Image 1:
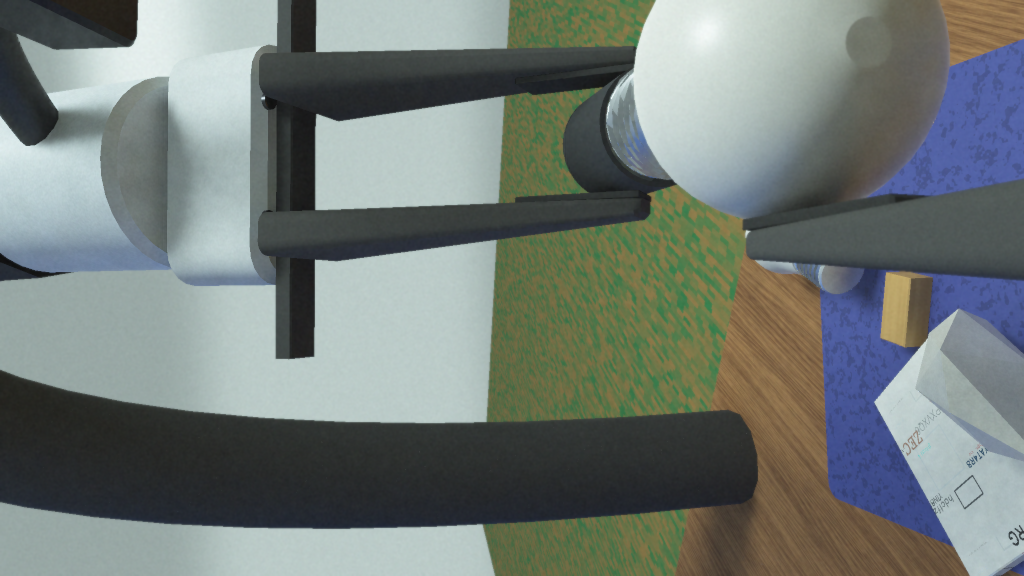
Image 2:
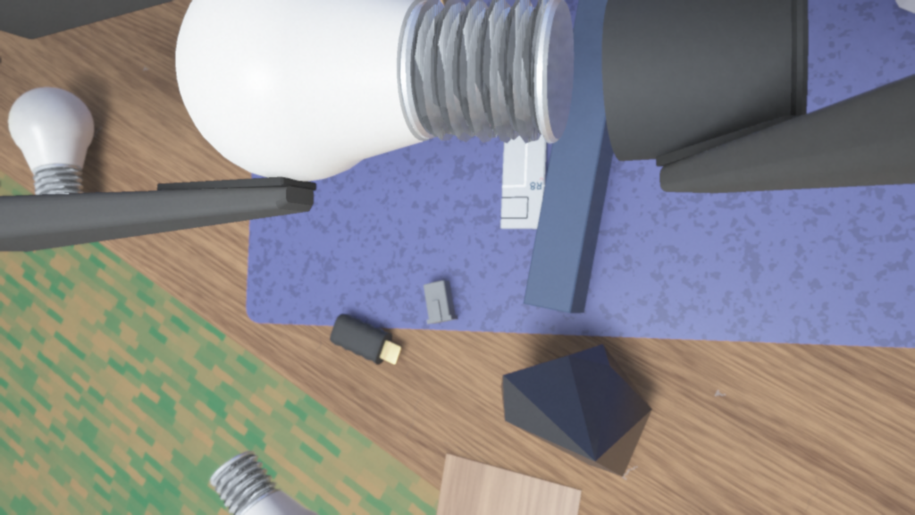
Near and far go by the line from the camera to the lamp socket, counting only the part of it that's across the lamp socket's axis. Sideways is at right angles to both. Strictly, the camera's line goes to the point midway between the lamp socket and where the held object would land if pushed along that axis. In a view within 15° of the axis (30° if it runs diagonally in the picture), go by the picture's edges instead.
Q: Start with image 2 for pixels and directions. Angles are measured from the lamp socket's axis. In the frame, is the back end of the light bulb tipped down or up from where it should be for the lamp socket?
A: up
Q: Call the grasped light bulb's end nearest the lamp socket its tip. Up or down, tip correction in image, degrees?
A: Up 5.9°
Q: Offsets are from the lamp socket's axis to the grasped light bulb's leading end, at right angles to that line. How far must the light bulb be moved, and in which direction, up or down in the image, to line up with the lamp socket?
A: 2.3 mm down
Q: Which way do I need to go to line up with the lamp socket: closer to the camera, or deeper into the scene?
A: Deeper into the scene.
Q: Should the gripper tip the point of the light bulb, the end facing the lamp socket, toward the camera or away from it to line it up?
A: Toward the camera
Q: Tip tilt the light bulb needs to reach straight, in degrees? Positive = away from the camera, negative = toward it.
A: -3.0°
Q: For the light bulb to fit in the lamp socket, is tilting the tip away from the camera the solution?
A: No
